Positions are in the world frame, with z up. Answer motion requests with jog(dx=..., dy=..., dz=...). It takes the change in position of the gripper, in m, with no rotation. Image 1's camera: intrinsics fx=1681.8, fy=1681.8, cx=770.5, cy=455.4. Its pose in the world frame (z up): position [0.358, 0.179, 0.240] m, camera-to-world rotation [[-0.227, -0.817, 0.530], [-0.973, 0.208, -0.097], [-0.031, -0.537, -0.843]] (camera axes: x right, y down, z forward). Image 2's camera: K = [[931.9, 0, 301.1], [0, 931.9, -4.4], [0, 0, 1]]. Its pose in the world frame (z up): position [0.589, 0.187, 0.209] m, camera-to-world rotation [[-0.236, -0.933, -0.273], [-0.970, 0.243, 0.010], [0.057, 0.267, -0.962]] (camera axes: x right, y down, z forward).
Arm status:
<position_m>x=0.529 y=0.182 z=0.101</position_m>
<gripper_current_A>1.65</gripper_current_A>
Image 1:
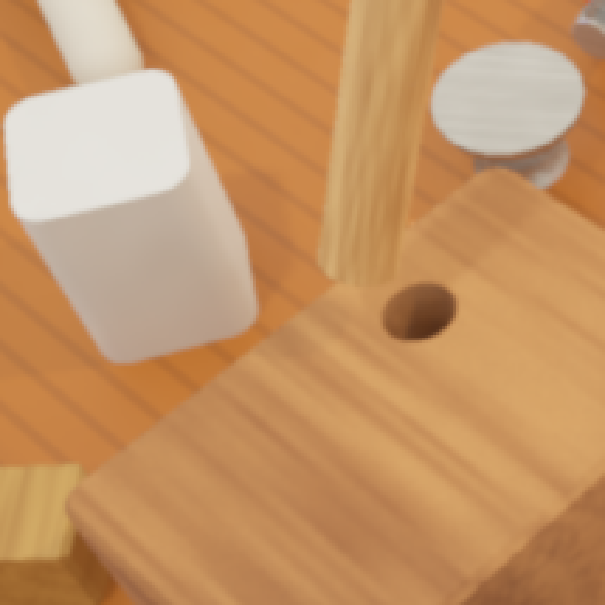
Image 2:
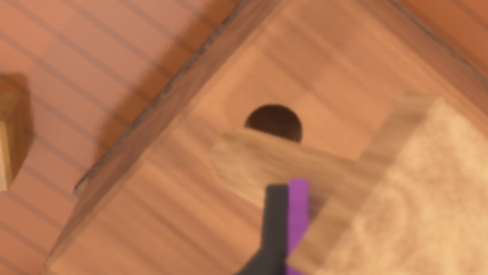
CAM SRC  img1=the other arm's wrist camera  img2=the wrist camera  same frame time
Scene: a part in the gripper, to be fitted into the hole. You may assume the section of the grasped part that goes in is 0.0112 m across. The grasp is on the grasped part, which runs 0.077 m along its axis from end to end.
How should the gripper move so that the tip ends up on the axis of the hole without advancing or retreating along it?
jog(dx=-0.001, dy=-0.006, dz=0.000)
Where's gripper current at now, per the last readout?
1.65 A
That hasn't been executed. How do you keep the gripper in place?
jog(dx=0.000, dy=0.000, dz=0.000)
